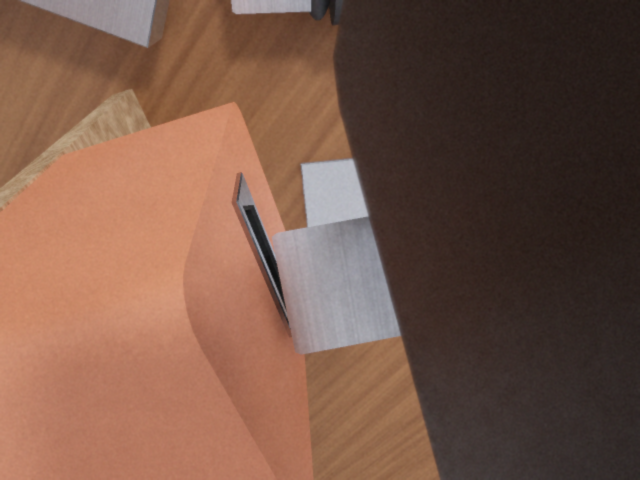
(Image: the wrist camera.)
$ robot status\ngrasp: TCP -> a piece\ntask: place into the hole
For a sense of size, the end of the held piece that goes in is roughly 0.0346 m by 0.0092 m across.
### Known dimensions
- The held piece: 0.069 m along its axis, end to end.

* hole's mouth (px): (269, 256)
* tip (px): (283, 290)
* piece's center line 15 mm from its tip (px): (338, 280)
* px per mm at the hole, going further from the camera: 0.7
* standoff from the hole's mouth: 2.2 mm
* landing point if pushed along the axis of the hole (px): (276, 293)
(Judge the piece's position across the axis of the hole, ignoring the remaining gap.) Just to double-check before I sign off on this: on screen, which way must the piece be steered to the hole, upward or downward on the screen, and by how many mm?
Upward, 10.3 mm
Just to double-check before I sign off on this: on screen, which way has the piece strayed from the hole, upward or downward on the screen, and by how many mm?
Downward, 10.3 mm
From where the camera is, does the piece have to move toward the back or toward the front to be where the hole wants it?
back
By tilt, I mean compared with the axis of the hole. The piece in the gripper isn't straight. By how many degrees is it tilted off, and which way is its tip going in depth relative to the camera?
6°, tip toward the camera
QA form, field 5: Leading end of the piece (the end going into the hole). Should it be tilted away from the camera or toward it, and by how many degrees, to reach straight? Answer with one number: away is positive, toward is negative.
6°
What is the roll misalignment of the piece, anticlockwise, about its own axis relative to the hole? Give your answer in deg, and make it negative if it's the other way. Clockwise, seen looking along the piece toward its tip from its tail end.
-17
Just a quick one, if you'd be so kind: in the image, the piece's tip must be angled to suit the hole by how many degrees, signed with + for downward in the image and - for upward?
+5°
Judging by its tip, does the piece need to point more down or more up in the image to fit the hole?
down
